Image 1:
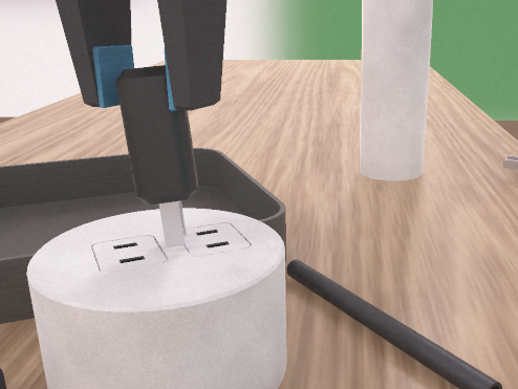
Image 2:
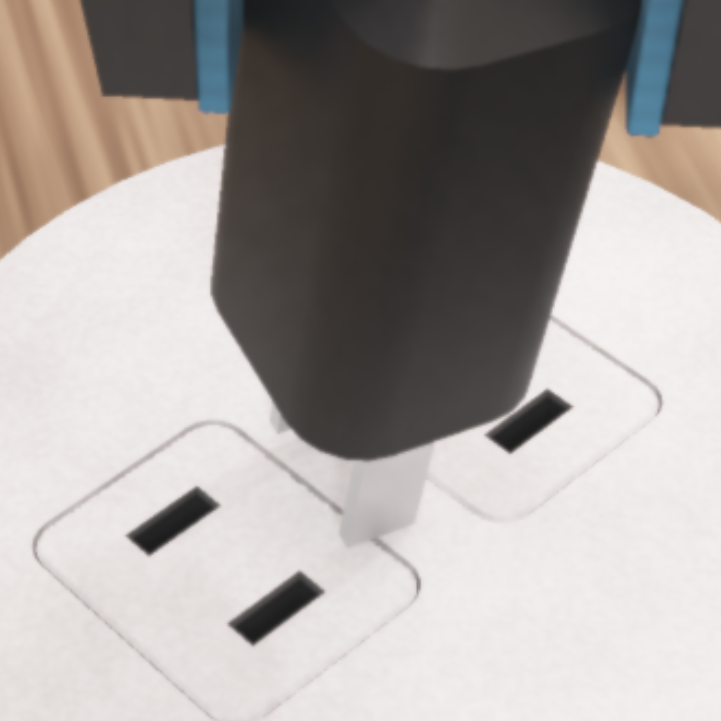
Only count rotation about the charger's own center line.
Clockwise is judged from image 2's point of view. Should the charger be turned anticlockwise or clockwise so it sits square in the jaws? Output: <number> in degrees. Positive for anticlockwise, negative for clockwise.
-32
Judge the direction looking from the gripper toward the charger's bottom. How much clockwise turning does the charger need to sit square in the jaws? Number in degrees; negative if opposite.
+32
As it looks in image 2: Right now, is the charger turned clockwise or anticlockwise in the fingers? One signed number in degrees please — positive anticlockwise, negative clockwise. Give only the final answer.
+32
